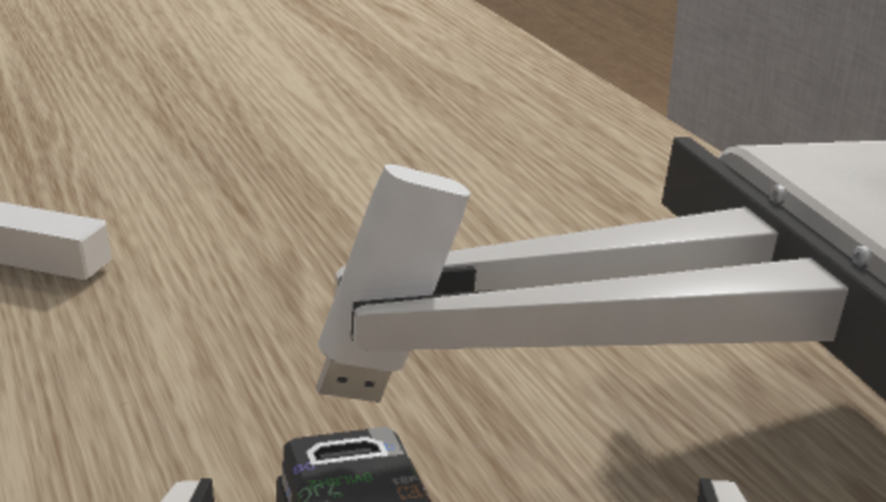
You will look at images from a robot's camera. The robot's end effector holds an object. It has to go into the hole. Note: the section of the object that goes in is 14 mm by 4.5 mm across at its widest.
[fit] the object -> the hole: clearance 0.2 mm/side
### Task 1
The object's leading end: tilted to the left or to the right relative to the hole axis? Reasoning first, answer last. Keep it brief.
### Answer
Leading end at [346, 393]
50 mm back along its center line: [427, 180]
If it were straight, that would be at [358, 174]
The difference has a component of 70.7 px to the right
At about 5.19 px/mm, that's 70.7 / 5.19 = 13.6 mm
Its tail end leans asin(13.6 / 50) = 16° that way, so its leading end points to the left
So: Left

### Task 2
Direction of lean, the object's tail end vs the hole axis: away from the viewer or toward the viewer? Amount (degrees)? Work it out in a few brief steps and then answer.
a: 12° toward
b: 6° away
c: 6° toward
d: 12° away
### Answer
If it were straight, the object would be seen about 57° from end-on
It's seen about 63° from end-on
Its tail end leans 63 - 57 = 6° away from the viewer, so its leading end points toward the viewer
So: b

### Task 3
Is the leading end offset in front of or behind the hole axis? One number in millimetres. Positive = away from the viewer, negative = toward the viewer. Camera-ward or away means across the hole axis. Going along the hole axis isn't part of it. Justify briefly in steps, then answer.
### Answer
Leading end at [346, 393], hole at [346, 450]
Gap along the axis ≈ 13.7 mm
Pushed straight in, it lands at [343, 446]
Its miss has a component of 3.7 px away from the viewer
Scale that way ≈ 2.72 px/mm
Offset = 3.7 / 2.72 = 1.4 mm
So: 1.4

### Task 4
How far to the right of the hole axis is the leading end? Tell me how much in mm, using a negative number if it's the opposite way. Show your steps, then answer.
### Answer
Leading end at [346, 393], hole at [346, 450]
Gap along the axis ≈ 13.7 mm
Pushed straight in, it lands at [343, 446]
Its miss has a component of 2.6 px to the left
Scale that way ≈ 4.65 px/mm
Offset = 2.6 / 4.65 = 0.6 mm
So: -0.6

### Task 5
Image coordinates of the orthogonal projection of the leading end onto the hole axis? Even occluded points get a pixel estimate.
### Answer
[349, 397]

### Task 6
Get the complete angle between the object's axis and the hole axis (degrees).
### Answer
17
